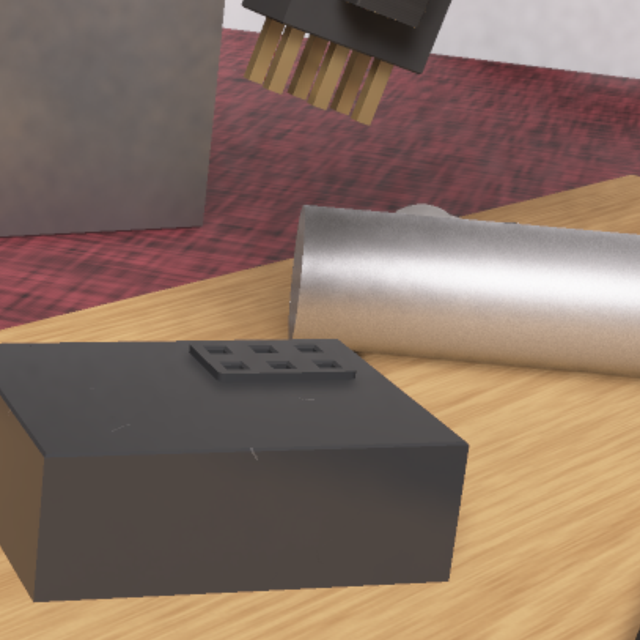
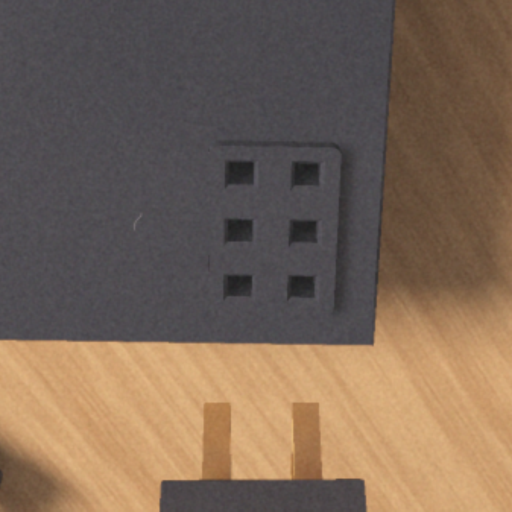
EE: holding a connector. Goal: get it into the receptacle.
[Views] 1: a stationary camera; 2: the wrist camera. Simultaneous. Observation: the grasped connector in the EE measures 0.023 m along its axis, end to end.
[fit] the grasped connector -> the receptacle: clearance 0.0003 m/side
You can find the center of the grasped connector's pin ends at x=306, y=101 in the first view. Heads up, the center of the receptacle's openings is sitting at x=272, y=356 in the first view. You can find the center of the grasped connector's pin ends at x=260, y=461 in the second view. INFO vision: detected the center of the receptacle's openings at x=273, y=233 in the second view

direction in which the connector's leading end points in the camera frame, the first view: [-0.34, 0.91, 0.23]
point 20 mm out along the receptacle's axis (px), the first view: x=285, y=238
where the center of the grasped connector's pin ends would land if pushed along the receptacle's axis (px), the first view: x=276, y=360
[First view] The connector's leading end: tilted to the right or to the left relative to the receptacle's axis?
left
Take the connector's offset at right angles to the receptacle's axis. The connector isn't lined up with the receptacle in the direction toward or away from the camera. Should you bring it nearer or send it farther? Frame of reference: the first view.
Farther
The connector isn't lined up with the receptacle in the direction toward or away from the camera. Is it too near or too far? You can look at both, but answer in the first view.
Too near
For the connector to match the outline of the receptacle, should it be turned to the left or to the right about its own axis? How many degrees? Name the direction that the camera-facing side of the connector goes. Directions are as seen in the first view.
1 deg left
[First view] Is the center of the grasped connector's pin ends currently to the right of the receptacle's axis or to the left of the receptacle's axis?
right
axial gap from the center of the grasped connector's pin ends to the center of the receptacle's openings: 42 mm
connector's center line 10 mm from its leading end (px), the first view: x=330, y=40
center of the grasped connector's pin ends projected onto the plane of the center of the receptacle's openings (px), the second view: x=260, y=233
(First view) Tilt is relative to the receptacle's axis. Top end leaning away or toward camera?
away
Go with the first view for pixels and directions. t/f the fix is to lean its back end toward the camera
true
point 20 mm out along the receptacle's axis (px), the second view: x=275, y=325
